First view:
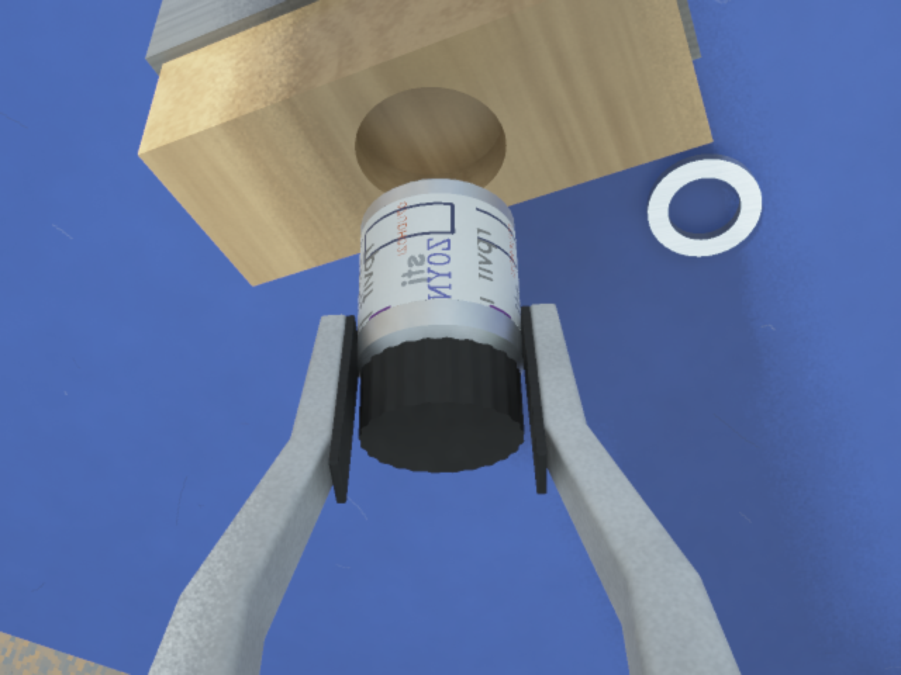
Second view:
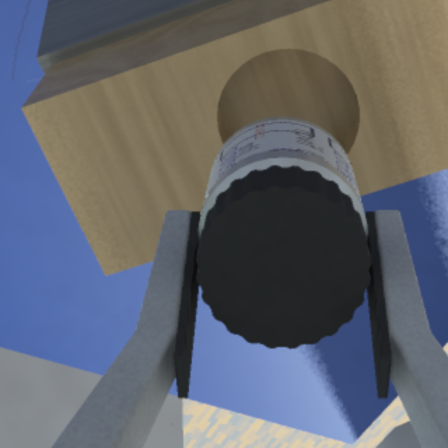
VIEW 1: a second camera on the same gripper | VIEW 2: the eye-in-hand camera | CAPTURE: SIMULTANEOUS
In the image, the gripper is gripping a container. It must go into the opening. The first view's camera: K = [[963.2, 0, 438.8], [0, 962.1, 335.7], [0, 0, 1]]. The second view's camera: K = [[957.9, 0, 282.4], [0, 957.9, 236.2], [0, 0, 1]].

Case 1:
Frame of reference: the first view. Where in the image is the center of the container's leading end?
(437, 221)

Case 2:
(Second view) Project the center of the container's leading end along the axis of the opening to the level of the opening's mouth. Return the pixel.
(281, 136)

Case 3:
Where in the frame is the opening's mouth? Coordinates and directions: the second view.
(288, 118)

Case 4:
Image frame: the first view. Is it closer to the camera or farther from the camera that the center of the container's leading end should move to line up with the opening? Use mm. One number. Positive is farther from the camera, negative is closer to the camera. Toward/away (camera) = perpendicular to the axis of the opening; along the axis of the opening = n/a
4.5

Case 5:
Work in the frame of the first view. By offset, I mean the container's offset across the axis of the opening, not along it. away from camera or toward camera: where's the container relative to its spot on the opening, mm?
toward camera, 4.5 mm

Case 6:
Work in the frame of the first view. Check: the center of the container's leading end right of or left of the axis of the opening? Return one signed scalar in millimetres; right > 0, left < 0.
1.2

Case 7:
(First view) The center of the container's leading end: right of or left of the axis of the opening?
Right

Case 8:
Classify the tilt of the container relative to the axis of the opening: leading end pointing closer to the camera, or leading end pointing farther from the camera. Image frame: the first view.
Closer

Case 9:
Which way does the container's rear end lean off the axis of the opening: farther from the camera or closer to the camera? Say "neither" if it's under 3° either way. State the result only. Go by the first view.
Farther

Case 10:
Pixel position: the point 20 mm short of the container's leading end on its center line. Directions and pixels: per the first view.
(439, 306)

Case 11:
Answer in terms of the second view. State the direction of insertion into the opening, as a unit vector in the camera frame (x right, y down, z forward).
[0.00, -0.46, 0.89]

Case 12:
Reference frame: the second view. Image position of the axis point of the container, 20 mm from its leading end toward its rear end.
(282, 215)

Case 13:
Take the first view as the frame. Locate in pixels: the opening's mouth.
(430, 149)

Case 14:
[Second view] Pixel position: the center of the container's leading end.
(281, 184)

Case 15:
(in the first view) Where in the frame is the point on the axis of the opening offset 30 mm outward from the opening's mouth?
(431, 249)

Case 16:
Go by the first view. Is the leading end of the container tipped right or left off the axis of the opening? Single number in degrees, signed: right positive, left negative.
0

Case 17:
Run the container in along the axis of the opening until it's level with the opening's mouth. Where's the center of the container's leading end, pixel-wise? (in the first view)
(436, 133)

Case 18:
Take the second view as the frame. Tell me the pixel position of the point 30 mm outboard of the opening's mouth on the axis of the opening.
(289, 170)
